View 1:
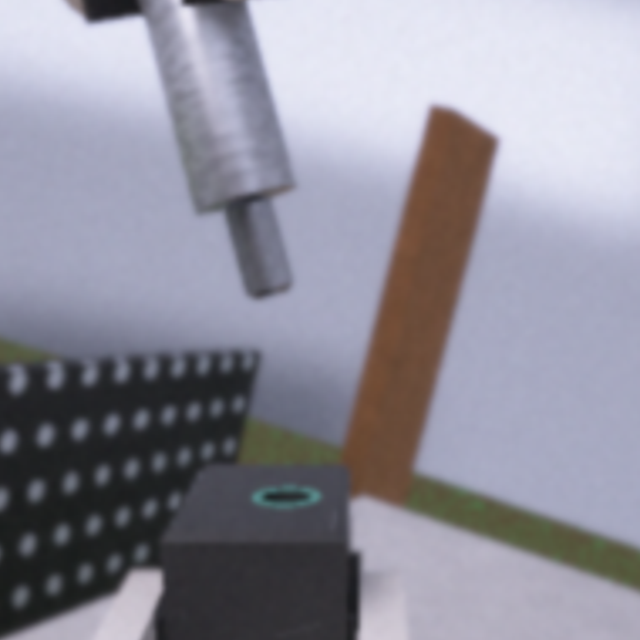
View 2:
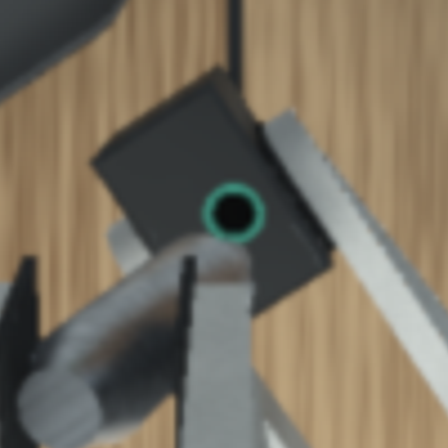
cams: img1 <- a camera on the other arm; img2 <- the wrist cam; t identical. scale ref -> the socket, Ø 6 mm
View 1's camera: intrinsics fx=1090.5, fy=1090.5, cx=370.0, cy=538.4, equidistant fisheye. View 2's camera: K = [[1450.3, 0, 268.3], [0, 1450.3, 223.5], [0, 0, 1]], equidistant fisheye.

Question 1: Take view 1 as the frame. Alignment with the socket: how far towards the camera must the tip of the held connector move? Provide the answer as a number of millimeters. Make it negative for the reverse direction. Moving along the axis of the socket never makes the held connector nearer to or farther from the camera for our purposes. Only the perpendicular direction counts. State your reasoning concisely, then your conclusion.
Tip at x=272, y=295, socket at x=286, y=496
Gap along the axis ≈ 23.3 mm
Pushed straight in, it lands at x=276, y=500
Its miss has a component of 3.4 px closer to the camera
Scale that way ≈ 2.4 px/mm
Offset = 3.4 / 2.4 = 1.4 mm
Answer: -1.4
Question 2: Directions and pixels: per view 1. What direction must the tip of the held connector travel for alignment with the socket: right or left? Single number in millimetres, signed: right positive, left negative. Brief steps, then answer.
Tip at x=272, y=295, socket at x=286, y=496
Gap along the axis ≈ 23.3 mm
Pushed straight in, it lands at x=276, y=500
Its miss has a component of 10.2 px left
Scale that way ≈ 8.72 px/mm
Offset = 10.2 / 8.72 = 1.2 mm
Answer: 1.2
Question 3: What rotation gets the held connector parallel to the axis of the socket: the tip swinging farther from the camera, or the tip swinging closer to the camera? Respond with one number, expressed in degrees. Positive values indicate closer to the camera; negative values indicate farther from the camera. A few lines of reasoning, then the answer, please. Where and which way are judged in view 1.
If it were straight, the held connector would be seen about 85° from end-on
It's seen about 91° from end-on
Its rear end leans 91 - 85 = 6° farther from the camera, so its tip points closer to the camera
Answer: -6
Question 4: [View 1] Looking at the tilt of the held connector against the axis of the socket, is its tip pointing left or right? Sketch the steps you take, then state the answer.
Tip at x=272, y=295
30 mm back along its center line: x=203, y=39
If it were straight, that would be at x=270, y=23
The difference has a component of 67.7 px left
At about 9.21 px/mm, that's 67.7 / 9.21 = 7.4 mm
Its rear end leans asin(7.4 / 30) = 14° that way, so its tip points right
Answer: right
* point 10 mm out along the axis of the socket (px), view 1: x=284, y=411
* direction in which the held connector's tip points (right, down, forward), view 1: [0.25, 0.94, 0.21]
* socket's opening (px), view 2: x=234, y=213
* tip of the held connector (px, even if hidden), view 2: x=229, y=261
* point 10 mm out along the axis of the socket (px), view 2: x=232, y=226
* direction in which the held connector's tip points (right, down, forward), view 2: [0.26, -0.22, 0.94]
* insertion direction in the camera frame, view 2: [0.00, -0.17, 0.99]
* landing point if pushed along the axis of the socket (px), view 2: x=233, y=227
